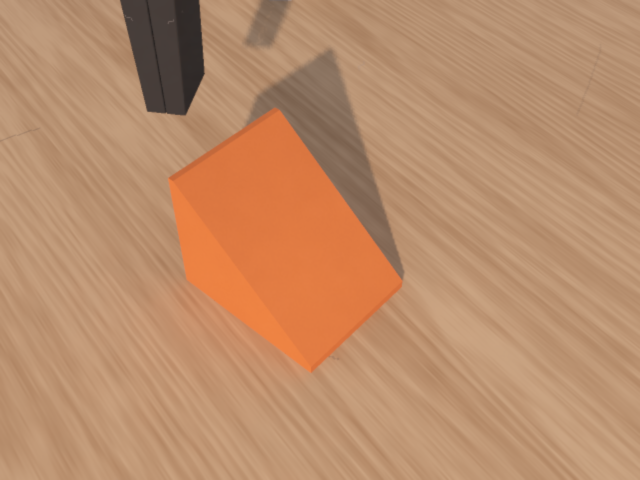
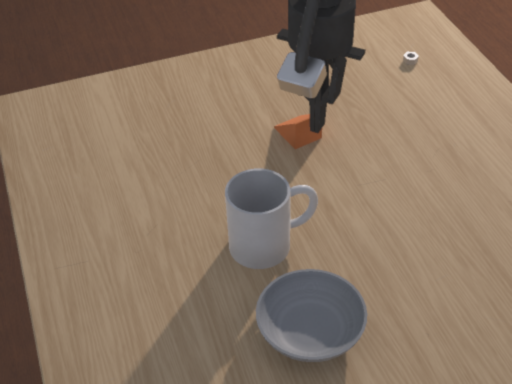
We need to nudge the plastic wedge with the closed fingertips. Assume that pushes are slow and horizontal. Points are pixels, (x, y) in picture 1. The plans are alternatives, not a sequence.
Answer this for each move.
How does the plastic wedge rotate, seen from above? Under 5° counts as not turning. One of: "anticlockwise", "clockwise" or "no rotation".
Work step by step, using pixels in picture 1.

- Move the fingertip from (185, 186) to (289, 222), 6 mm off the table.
Center of mass: (274, 239)
Looking along the push, its line passes 16 mm left of the center of mass.
Pushing on the left turns it clockwise.
Answer: clockwise

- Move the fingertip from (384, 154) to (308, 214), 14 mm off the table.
Center of mass: (274, 239)
The line of the push goes through the center of mass.
That leaves almost no lever to turn it.
Answer: no rotation
